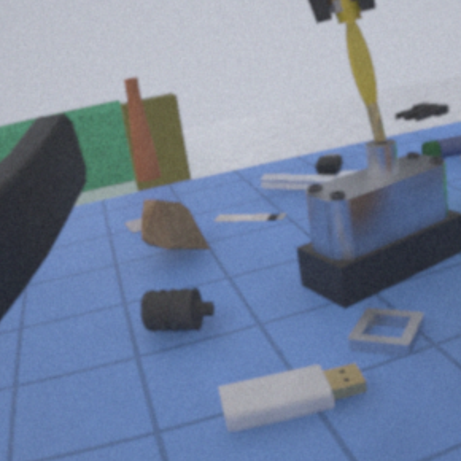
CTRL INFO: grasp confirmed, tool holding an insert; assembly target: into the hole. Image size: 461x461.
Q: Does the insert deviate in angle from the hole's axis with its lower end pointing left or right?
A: right

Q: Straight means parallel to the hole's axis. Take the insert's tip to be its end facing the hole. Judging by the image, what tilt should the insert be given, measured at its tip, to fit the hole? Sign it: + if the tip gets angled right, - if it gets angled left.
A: -8°

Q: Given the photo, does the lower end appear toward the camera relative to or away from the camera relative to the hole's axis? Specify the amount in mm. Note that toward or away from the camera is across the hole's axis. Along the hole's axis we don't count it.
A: Can't tell exactly from this view: probably between 7 mm toward and 5 mm away. A closer look or another angle would help.
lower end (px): (380, 140)
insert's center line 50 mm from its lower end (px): (352, 29)
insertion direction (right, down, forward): [0.13, 0.94, 0.31]
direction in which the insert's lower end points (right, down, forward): [0.27, 0.92, 0.29]
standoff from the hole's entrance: 1 mm
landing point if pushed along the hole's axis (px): (380, 141)
